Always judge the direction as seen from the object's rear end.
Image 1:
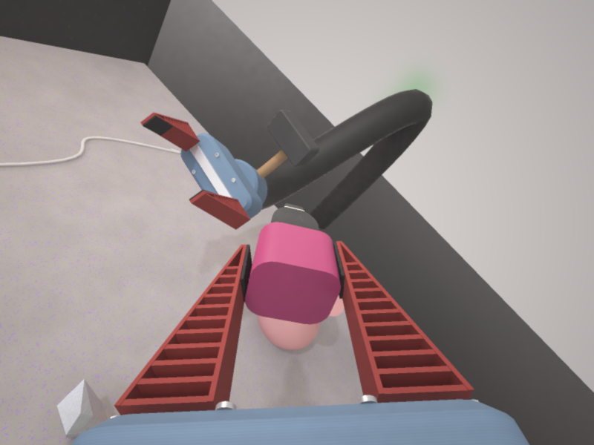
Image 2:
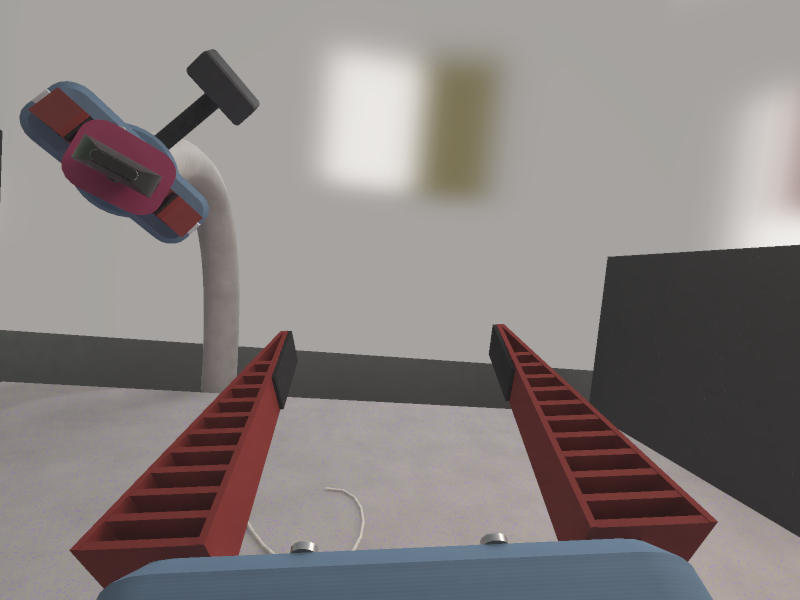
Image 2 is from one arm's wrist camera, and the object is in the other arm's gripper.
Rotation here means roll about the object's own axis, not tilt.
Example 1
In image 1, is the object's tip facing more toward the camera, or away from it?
away
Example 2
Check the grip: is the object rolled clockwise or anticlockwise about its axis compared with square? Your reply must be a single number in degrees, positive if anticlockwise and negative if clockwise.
-15.6
